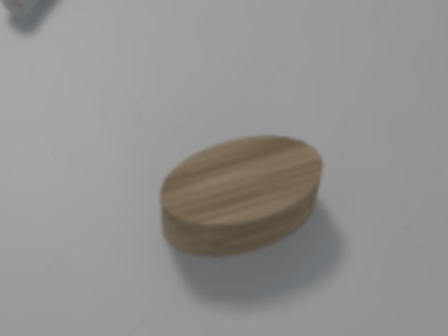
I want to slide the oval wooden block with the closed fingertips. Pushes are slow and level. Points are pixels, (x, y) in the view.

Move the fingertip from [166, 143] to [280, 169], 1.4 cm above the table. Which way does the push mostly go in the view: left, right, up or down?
right

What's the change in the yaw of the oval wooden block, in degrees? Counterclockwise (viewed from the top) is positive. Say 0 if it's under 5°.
-30
